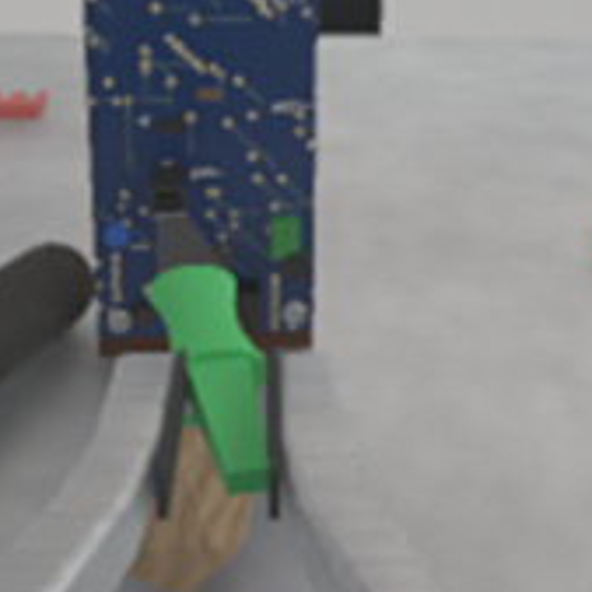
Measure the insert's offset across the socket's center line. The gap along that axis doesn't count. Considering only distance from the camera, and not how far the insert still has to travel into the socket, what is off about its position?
It is too close to the camera
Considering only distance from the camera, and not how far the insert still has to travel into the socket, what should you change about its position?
Move it farther from the camera
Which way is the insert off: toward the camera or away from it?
Toward the camera, 8 mm.
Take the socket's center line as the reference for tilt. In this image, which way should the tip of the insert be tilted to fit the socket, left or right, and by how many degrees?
Right, 6 degrees
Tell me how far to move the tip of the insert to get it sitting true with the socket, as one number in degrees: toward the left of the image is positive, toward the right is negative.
-6°
